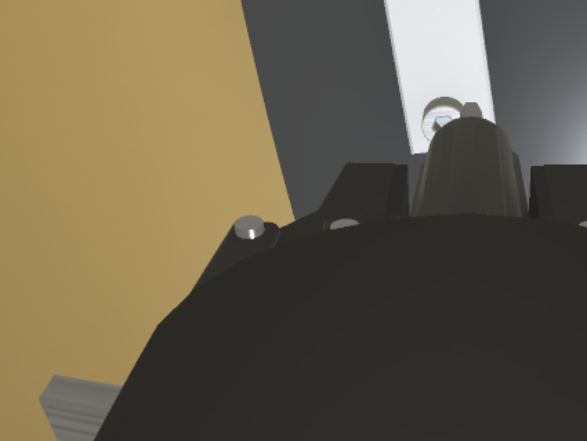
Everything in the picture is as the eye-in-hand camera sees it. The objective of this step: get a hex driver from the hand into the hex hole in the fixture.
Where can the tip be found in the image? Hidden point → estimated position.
(471, 111)

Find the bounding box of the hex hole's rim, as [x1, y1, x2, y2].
[433, 117, 455, 136]

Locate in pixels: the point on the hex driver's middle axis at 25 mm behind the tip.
(470, 135)

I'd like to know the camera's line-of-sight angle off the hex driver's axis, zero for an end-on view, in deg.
15

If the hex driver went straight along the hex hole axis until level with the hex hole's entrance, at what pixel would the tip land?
(471, 93)

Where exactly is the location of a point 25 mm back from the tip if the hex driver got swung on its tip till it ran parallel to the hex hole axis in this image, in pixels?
(471, 146)

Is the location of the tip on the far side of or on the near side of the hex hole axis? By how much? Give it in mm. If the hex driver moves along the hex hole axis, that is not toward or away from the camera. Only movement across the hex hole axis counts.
12.2 mm to the near side

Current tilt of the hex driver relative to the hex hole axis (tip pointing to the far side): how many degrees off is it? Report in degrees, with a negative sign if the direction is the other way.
8

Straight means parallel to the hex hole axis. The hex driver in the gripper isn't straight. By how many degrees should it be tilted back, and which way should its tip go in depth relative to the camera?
8°, tip toward the camera

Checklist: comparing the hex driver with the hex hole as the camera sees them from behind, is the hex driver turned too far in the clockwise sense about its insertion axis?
Yes
